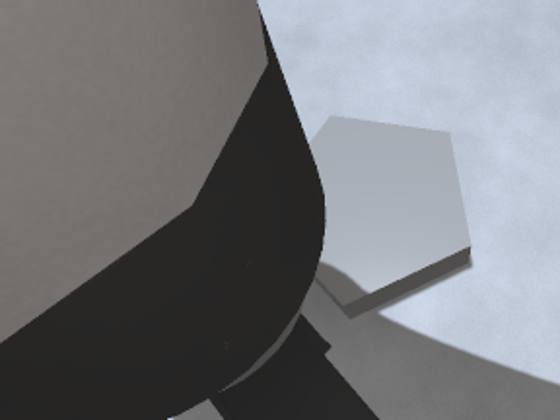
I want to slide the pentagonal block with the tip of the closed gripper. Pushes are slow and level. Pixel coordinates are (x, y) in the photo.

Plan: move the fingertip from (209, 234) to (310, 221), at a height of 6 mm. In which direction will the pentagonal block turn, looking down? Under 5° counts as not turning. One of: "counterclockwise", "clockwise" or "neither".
neither
